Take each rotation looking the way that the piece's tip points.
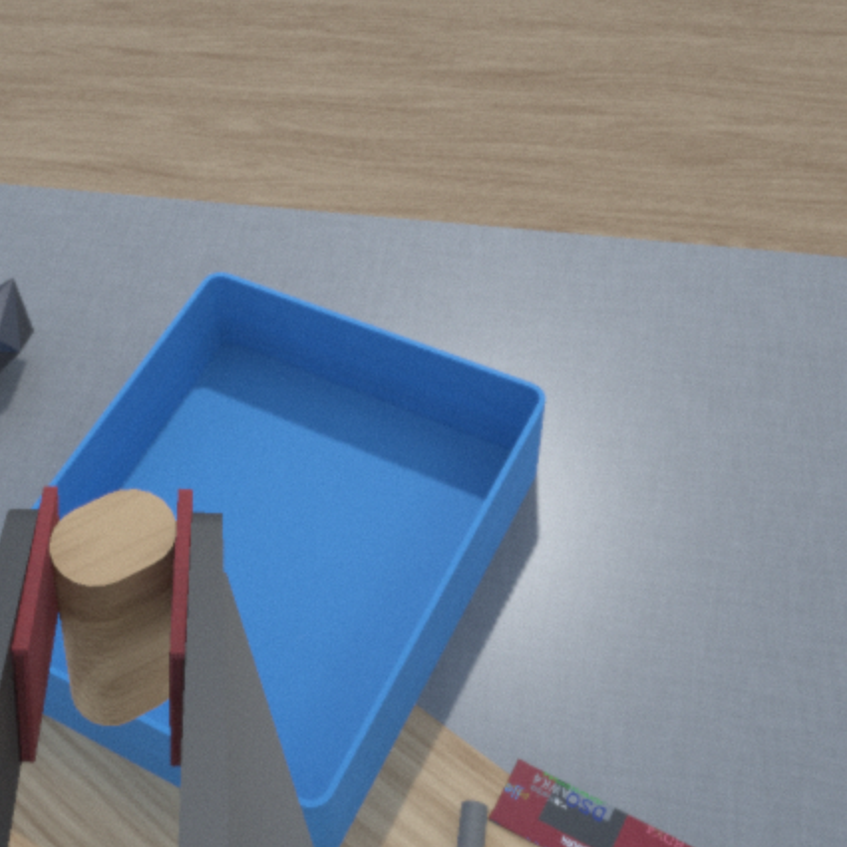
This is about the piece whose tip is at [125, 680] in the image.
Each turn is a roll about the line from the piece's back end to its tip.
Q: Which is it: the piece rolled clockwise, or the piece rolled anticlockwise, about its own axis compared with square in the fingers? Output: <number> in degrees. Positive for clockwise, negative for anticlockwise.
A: -31
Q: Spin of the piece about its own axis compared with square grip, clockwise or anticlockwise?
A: anticlockwise
